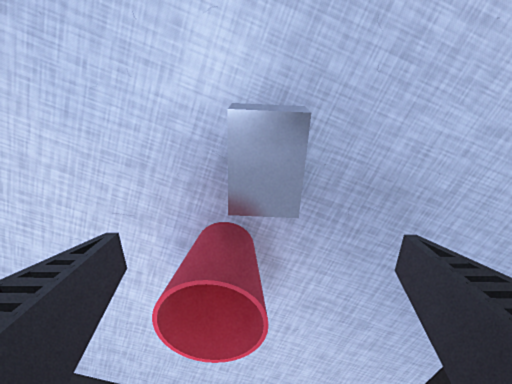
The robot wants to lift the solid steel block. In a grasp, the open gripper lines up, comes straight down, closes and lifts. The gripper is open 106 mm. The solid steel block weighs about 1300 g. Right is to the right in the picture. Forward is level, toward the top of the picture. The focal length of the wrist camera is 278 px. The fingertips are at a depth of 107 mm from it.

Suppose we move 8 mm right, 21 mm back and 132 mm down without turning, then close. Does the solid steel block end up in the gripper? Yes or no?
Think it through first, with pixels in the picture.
Open fingertips: [207, 175] and [332, 176]
Their height above the table: 15 mm
Way in: clear.
The fingers overlap it by 17 mm from their tips.
Width at the pads: 59 mm
Once gripped, the pads press on it head-on.
Weight: about 1300 g
Center of mass: [265, 161], 13 mm horizontally from the middle of where it's gripped
The pads can hold that.
Answer: Yes

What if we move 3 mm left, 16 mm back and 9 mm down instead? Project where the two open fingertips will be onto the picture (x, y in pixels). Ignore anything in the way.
[131, 268] and [374, 270]

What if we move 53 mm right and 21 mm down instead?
[260, 224] and [497, 225]

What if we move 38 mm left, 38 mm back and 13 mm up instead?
[36, 345] and [297, 349]

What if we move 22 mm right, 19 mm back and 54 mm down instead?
[207, 221] and [388, 222]

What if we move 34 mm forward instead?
[103, 168] and [421, 169]

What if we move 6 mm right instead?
[139, 251] and [415, 253]

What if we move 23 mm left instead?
[63, 250] and [337, 252]
